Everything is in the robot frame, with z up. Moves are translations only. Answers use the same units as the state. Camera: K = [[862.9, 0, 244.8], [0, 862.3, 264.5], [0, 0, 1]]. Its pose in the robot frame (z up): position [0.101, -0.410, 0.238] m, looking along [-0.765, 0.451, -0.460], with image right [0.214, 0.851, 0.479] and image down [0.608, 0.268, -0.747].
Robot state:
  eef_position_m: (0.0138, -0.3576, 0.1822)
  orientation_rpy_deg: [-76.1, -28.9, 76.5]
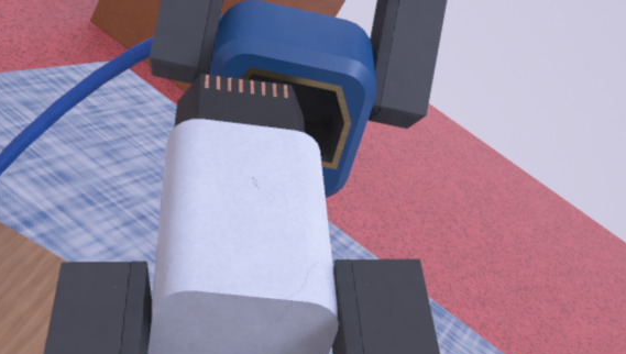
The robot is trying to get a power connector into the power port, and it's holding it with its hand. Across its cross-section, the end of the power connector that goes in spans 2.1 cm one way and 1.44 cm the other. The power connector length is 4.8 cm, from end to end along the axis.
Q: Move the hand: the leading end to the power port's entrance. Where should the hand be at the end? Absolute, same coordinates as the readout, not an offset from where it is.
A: (0.0051, -0.3456, 0.1816)
